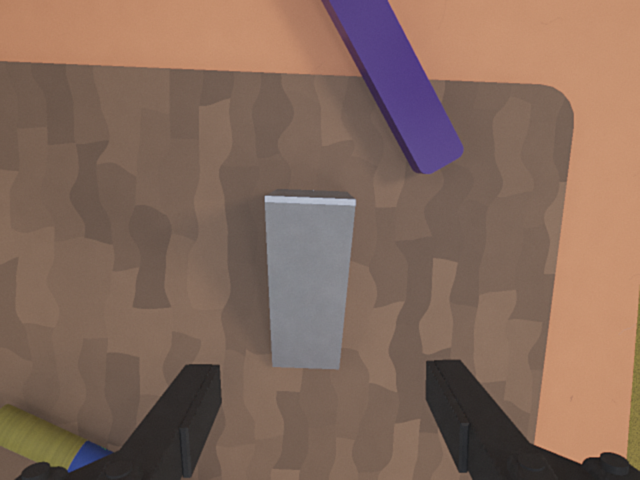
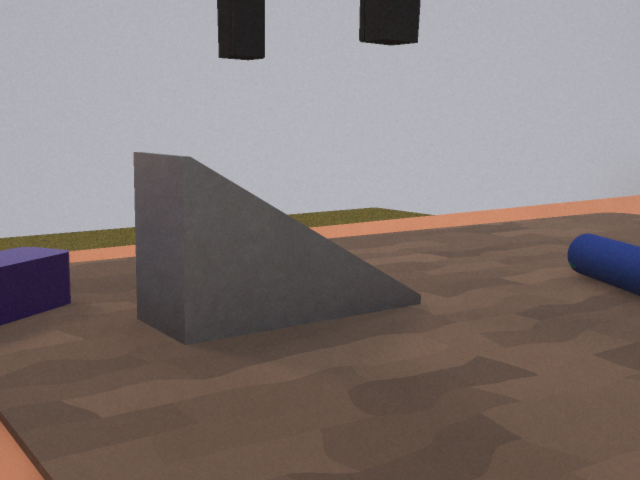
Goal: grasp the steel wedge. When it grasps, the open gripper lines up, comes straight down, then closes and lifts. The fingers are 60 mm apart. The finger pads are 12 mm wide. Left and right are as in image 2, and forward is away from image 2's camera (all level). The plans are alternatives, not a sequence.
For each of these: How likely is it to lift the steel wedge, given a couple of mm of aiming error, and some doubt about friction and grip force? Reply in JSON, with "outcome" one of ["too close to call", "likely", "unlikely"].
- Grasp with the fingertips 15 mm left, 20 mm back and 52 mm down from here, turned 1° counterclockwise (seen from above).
{"outcome": "likely"}
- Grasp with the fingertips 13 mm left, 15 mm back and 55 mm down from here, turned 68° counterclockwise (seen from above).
{"outcome": "unlikely"}
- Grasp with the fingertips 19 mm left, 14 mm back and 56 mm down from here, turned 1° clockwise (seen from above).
{"outcome": "likely"}
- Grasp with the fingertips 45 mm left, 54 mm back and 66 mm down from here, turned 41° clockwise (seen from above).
{"outcome": "unlikely"}
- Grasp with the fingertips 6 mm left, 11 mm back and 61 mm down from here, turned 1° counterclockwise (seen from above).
{"outcome": "likely"}
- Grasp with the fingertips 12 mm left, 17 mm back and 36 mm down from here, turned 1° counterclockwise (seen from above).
{"outcome": "unlikely"}
